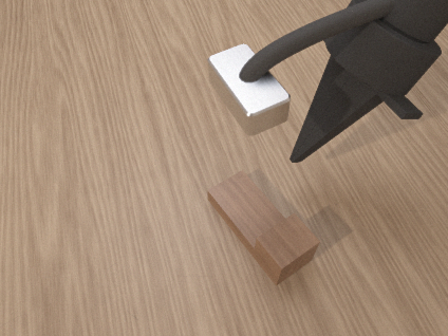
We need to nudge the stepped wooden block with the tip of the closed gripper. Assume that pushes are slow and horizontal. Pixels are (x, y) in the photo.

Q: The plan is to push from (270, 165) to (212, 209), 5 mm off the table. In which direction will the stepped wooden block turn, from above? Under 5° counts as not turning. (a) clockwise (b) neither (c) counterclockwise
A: c

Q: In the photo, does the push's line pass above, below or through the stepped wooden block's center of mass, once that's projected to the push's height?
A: Above it

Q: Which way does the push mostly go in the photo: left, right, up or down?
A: left
